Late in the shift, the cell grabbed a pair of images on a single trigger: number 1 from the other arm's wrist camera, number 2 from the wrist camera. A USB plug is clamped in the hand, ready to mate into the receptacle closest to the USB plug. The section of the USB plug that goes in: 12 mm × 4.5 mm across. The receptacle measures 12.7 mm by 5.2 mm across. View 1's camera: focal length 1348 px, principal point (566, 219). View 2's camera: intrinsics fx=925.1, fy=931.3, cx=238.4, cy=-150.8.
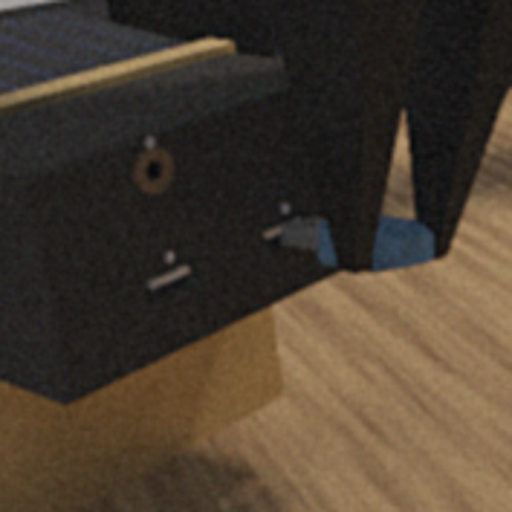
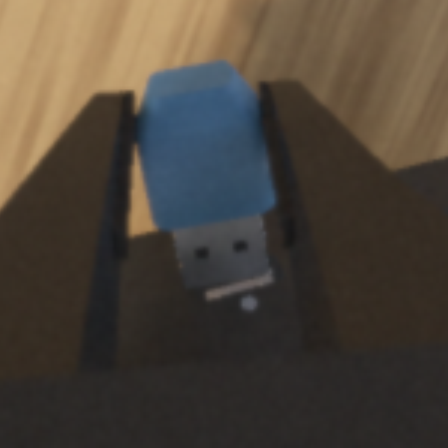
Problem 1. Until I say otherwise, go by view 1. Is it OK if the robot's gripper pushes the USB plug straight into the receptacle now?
No. Tilt the USB plug's tail end 3° toward the bottom of the picture and 4° toward the viewer, pivoting on its tip. Roll it 12° anticlockwise, as seen from its tail end. Move the USB plug 0.9 mm toward the bottom of the picture and 1.3 mm toward the viewer. Then guide it straight in.
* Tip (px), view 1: (298, 230)
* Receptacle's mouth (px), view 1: (287, 232)
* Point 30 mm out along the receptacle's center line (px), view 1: (393, 256)
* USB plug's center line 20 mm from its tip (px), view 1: (373, 242)
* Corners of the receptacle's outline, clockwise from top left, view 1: (263, 230), (307, 211), (310, 234), (266, 253)
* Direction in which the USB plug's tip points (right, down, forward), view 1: [-0.87, -0.12, 0.49]
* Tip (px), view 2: (226, 270)
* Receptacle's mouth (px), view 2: (237, 277)
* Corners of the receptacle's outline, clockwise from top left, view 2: (189, 276), (274, 253), (286, 278), (198, 302)
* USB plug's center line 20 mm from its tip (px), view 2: (203, 150)
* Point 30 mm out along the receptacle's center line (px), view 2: (223, 88)
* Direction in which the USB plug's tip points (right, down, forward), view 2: [0.15, 0.94, 0.32]
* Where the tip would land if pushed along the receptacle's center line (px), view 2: (227, 281)
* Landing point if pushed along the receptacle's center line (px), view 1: (292, 229)
